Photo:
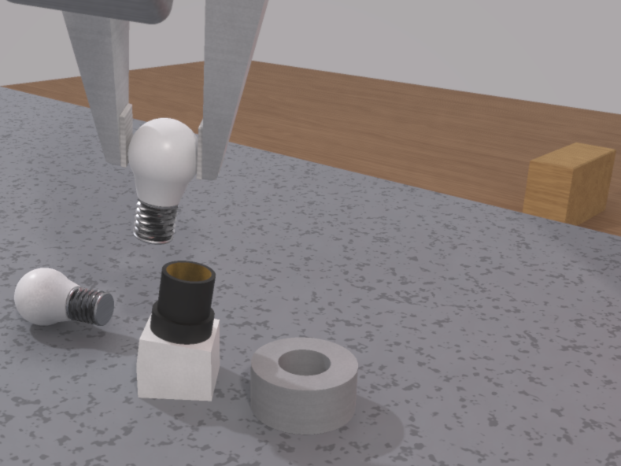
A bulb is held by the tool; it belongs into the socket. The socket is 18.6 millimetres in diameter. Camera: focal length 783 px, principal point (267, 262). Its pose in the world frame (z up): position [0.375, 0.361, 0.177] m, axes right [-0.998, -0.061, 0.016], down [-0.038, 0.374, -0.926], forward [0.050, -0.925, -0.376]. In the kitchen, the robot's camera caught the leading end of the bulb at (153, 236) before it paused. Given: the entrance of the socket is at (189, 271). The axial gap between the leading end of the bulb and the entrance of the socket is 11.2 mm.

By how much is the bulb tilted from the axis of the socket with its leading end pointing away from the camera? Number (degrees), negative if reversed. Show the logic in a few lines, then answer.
If it were straight, the bulb would be seen about 68° from end-on
It's seen about 66° from end-on
Its back end leans 68 - 66 = 2° nearer to the camera, so its leading end points further from the camera
So: 2
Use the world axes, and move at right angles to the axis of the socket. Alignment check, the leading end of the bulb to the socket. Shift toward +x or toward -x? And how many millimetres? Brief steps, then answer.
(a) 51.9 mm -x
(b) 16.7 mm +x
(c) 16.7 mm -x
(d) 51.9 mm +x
Move to the right ≈ 16.3 mm, along [-0.98, -0.13, -0.15]
Move further from the camera ≈ -5.4 mm, along [0.13, -0.99, 0.02]
x: 16.3 × -0.98 + -5.4 × 0.13 = -16.7 mm
So: c
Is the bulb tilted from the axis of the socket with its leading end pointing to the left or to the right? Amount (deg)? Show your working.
Leading end at (153, 236)
30 mm back along its center line: (163, 167)
If it were straight, that would be at (161, 166)
The difference has a component of 2.1 px to the right
At about 2.57 px/mm, that's 2.1 / 2.57 = 0.8 mm
Its back end leans asin(0.8 / 30) = 2° that way, so its leading end points to the left
So: Left, 2°
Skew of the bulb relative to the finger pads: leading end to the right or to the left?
Left
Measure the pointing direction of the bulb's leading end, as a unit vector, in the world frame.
[0.18, -0.04, -0.98]
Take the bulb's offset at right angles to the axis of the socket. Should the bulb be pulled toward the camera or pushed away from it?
pulled
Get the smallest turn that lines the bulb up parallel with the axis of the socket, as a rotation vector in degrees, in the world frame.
[2, 2, 0]
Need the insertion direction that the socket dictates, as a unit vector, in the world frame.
[0.15, 0.00, -0.99]
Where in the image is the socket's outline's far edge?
(189, 262)
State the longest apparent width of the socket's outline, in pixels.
45 px
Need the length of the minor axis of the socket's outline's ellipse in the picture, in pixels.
18 px
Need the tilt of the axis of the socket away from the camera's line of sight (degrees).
66°
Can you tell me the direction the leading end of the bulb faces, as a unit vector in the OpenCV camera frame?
[-0.19, 0.89, 0.42]
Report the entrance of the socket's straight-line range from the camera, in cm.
32.3 cm
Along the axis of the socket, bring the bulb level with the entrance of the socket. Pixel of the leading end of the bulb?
(150, 261)
